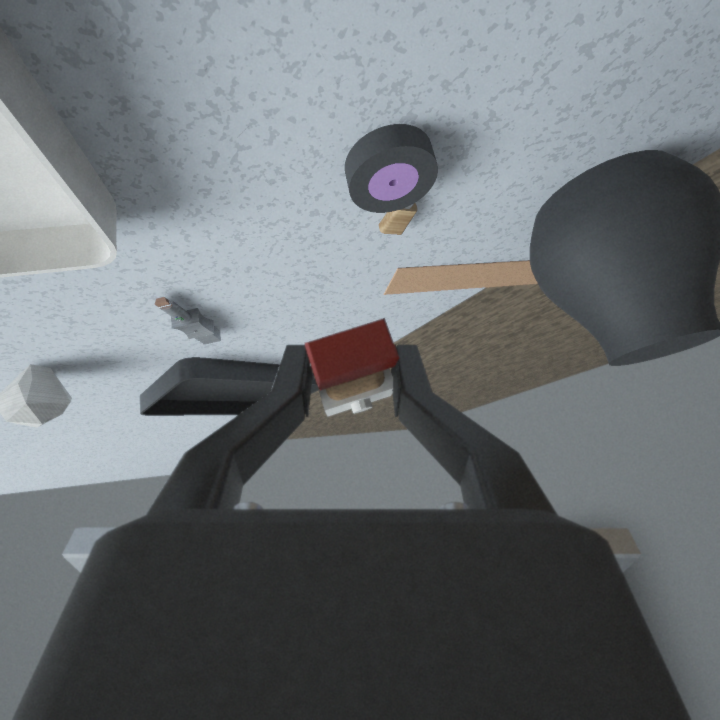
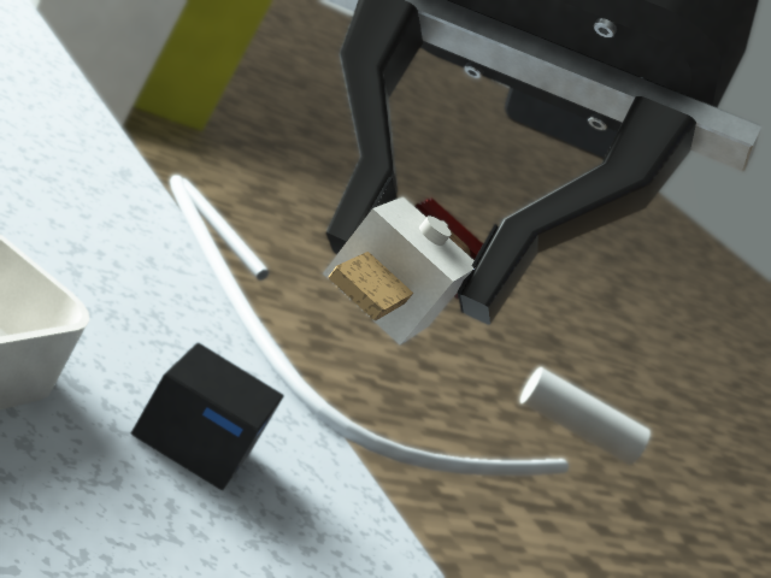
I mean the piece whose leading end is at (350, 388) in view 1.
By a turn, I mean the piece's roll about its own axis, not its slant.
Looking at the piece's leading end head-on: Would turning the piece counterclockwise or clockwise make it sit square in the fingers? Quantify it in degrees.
Counterclockwise, 18.2 degrees
